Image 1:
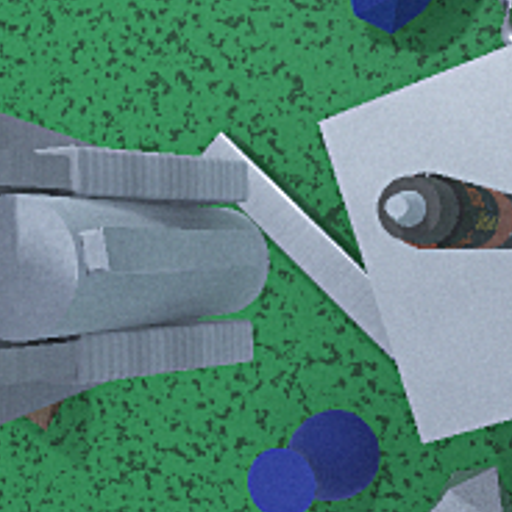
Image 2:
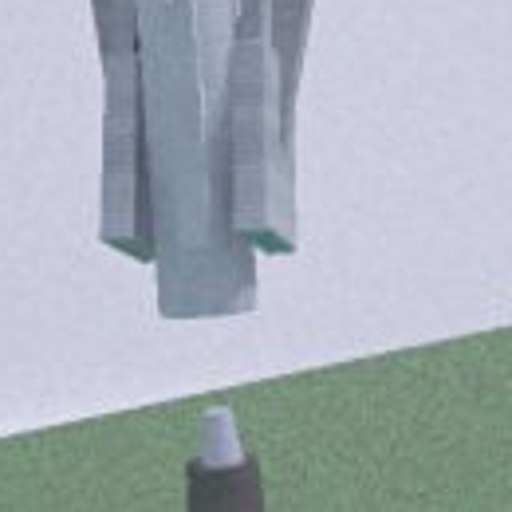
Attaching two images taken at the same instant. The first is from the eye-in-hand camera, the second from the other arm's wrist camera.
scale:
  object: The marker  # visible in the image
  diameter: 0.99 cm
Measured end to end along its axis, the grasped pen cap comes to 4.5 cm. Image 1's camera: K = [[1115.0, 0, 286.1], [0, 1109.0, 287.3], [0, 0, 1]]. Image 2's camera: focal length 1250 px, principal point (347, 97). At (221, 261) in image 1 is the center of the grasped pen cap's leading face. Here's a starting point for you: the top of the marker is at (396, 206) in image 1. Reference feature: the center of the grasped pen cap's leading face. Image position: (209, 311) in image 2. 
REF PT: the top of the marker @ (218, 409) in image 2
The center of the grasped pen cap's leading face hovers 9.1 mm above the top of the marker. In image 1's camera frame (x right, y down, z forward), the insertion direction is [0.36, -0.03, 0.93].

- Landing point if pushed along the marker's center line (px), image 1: (247, 260)
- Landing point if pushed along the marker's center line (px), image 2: (214, 376)
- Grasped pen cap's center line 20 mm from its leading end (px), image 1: (144, 263)
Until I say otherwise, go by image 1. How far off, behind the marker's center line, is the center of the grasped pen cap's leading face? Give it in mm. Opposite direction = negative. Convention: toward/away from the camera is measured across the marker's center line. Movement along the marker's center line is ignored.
20.9
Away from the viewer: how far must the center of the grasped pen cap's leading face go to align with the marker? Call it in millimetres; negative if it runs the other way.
-20.9
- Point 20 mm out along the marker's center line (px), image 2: (205, 247)
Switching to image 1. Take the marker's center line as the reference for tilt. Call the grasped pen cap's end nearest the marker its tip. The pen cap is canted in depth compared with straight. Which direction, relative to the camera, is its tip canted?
Toward the camera
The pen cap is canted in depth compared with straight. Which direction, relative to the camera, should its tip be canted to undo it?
Away from the camera
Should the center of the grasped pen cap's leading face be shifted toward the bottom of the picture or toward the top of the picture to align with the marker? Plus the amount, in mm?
8.0 mm up
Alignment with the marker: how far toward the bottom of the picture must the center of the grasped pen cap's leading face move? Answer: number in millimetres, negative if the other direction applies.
-8.0
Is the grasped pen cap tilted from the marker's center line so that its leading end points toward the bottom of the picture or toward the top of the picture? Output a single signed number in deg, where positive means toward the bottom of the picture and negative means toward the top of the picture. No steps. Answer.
0
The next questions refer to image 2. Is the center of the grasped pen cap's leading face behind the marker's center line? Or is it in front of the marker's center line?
Behind
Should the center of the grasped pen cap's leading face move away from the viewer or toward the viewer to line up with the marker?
Toward
